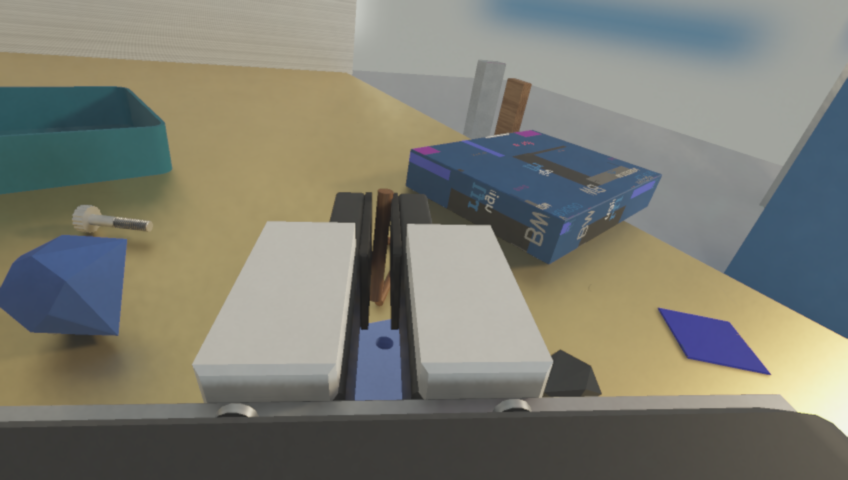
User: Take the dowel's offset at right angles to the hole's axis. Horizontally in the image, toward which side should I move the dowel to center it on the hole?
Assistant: The right.
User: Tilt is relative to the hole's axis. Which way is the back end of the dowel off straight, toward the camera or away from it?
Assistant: Away from the camera, by 4°.
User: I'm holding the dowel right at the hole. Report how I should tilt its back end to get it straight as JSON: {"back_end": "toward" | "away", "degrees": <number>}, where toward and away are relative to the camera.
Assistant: {"back_end": "toward", "degrees": 4}
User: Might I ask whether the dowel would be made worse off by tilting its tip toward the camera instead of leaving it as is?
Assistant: Yes
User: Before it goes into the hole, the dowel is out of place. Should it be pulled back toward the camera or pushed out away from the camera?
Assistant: Pulled back
